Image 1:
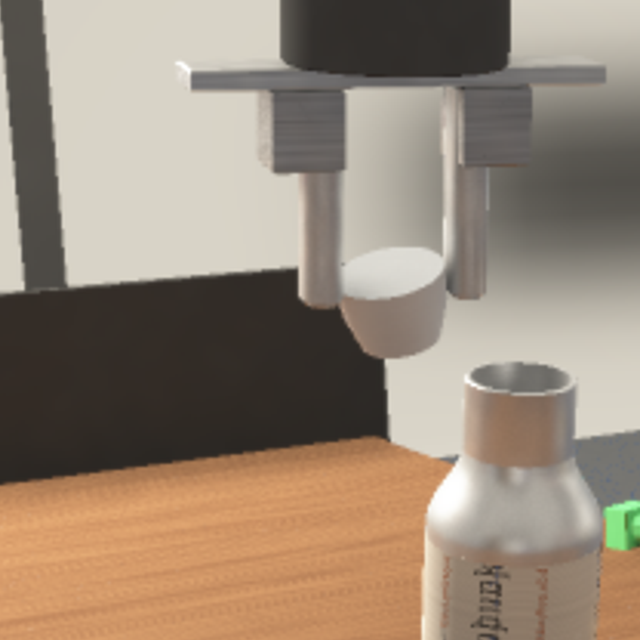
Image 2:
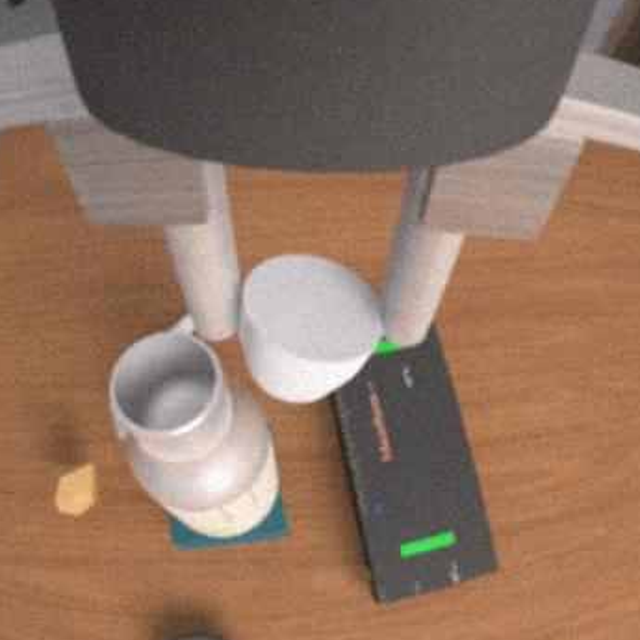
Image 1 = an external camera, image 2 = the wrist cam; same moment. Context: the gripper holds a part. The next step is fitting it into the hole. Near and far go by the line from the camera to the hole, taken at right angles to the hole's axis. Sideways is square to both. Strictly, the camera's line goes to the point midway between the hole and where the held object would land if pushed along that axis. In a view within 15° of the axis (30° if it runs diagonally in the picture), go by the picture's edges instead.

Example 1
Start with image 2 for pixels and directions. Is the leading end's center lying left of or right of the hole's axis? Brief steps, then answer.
Leading end at x=292, y=362, hole at x=163, y=380
Gap along the axis ≈ 15.2 mm
Pushed straight in, it lands at x=293, y=387
Its miss has a component of 122.9 px right
Scale that way ≈ 3.25 px/mm
Offset = 122.9 / 3.25 = 37.8 mm
So: Right
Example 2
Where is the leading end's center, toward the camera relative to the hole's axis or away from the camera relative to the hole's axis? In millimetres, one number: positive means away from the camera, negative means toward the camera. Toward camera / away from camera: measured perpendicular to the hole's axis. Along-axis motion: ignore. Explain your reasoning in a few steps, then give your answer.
Image 2: leading end at x=292, y=362, hole at x=163, y=380
Image 1: leading end at x=401, y=338, hole at x=521, y=377
Let g be the gap along the axis, d the offset away from image 2's camera, and s the offset to the right in image 2
s ≈ 37.8 mm
In image 2 it looks -12.5 mm out along the axis: 0.53 g + 0.83 d - 0.2 s = -12.5
In image 1 it looks 10.5 mm out along the axis: 0.96 g - 0.22 d - 0.2 s = 10.5
Solving: g = 15.2 mm, d = -15.7 mm
So: -15.7
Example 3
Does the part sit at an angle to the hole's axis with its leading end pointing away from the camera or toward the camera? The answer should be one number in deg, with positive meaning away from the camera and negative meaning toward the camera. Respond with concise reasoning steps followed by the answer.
Leading end at x=292, y=362
20 mm back along its center line: x=311, y=314
If it were straight, that would be at x=291, y=321
The difference has a component of 2.9 px away from the camera
At about 3.47 px/mm, that's 2.9 / 3.47 = 0.8 mm
Its tail end leans asin(0.8 / 20) = 2° that way, so its leading end points toward the camera
So: -2
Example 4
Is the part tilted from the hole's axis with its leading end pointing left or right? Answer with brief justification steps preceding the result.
Leading end at x=292, y=362
20 mm back along its center line: x=311, y=314
If it were straight, that would be at x=291, y=321
The difference has a component of 22.7 px right
At about 4.07 px/mm, that's 22.7 / 4.07 = 5.6 mm
Its tail end leans asin(5.6 / 20) = 16° that way, so its leading end points left
So: Left
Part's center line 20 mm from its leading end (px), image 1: x=390, y=282
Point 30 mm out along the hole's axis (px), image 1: x=525, y=288
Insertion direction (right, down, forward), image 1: [-0.05, 0.95, 0.29]
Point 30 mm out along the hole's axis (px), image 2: x=135, y=327
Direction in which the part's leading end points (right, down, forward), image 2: [-0.26, 0.62, 0.74]
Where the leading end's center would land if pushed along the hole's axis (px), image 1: x=400, y=384
